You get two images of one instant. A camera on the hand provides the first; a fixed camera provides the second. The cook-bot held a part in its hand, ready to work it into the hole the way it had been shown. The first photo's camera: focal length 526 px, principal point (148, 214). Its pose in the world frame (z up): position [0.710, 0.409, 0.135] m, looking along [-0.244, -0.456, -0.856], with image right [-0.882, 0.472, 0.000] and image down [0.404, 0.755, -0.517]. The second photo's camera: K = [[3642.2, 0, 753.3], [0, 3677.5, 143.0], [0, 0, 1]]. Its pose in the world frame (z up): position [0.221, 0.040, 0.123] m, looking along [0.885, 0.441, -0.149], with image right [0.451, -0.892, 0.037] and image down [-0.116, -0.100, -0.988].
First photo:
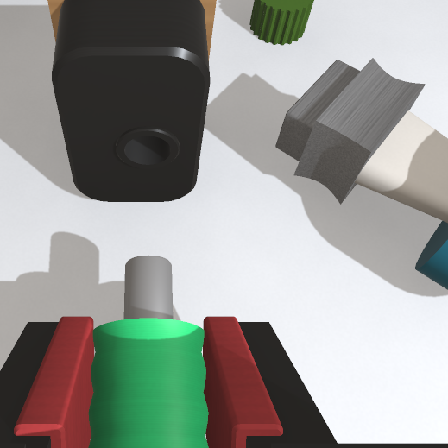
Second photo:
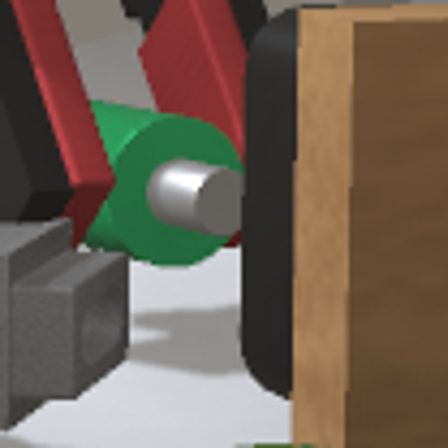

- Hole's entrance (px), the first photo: (147, 150)
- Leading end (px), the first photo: (148, 264)
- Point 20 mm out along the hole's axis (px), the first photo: (147, 218)
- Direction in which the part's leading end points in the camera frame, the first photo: [0.00, -0.88, 0.47]
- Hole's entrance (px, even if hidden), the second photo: (317, 212)
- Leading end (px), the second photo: (224, 202)
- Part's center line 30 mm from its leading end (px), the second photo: (139, 184)
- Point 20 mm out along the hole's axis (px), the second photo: (255, 191)
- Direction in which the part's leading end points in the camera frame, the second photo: [0.57, 0.09, -0.81]
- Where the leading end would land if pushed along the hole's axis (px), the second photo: (316, 234)
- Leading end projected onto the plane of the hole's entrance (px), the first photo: (148, 158)

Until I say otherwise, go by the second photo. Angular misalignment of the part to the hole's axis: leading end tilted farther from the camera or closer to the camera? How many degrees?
Closer, 1°

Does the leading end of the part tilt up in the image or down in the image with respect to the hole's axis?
Up

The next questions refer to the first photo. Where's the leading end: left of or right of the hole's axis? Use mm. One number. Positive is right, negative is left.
0

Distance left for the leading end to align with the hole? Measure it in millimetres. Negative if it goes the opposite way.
0

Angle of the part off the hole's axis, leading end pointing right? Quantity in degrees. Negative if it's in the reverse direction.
0
